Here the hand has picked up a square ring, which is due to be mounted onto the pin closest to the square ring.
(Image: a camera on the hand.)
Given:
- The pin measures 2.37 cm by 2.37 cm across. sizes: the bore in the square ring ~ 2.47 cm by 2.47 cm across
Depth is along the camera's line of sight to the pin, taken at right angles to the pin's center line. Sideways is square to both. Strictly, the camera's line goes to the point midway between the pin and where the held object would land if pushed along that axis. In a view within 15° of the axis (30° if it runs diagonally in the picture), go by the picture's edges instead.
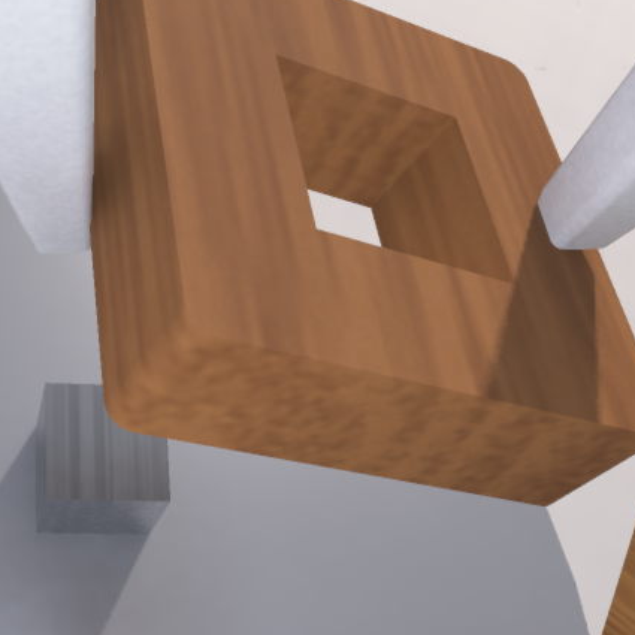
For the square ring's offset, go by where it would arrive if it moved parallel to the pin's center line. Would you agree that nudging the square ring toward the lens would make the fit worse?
Yes
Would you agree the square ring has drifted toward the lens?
Yes
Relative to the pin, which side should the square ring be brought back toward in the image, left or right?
Left
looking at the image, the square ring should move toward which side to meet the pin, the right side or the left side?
the left side
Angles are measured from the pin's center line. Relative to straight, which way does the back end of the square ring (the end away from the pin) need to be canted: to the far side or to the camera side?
Camera side
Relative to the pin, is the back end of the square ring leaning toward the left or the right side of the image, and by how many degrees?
Toward the right side, 11.0 degrees
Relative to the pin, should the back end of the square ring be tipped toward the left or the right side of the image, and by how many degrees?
Toward the left side, 11.0 degrees
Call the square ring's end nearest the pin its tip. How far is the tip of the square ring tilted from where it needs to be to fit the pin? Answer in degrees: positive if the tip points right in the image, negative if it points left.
-11.0°
